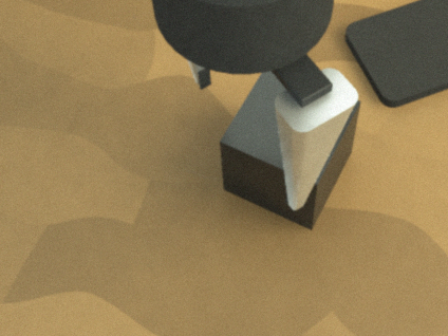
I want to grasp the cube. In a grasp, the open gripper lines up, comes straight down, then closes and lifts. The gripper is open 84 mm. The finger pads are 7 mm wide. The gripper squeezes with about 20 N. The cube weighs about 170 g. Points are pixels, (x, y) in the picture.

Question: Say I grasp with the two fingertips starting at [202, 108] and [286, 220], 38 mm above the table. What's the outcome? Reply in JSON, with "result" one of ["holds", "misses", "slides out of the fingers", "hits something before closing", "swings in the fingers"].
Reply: {"result": "slides out of the fingers"}
